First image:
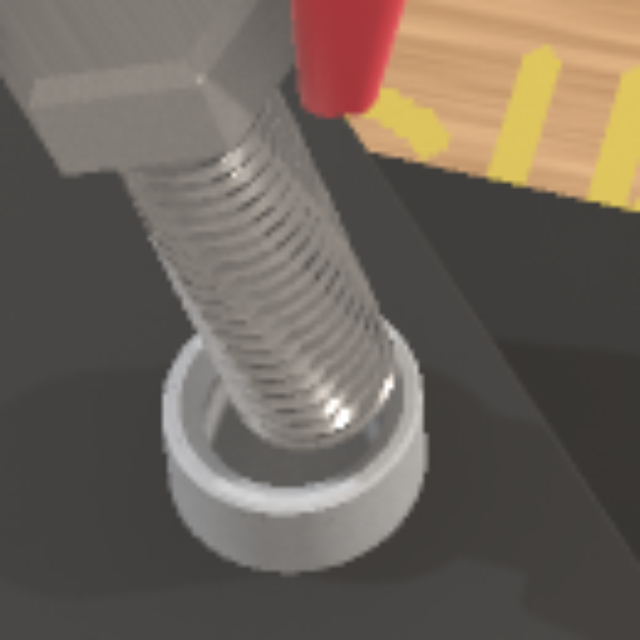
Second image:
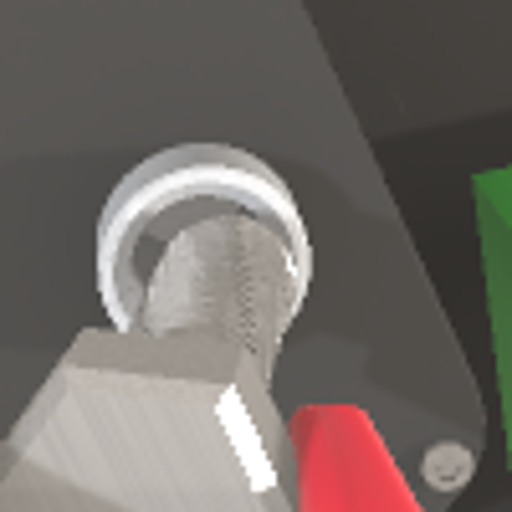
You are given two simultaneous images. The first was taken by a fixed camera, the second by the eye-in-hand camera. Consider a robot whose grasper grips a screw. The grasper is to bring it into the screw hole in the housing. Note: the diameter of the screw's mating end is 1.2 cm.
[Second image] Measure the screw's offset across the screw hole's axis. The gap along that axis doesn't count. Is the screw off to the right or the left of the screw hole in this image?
The right

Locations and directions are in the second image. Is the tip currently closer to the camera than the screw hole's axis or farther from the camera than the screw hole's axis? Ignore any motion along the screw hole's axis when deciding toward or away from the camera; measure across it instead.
farther

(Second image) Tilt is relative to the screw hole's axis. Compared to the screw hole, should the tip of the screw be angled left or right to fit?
Left.

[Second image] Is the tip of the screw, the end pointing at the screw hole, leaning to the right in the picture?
Yes
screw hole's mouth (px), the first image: (292, 398)
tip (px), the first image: (317, 380)
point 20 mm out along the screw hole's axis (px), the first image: (277, 233)
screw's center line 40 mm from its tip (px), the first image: (160, 49)
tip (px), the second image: (228, 279)
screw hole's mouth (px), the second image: (204, 270)
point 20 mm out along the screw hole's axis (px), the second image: (222, 349)
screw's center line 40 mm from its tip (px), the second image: (154, 460)
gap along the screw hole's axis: 2.2 mm
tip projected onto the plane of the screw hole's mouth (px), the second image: (226, 271)
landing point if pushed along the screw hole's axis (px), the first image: (319, 398)
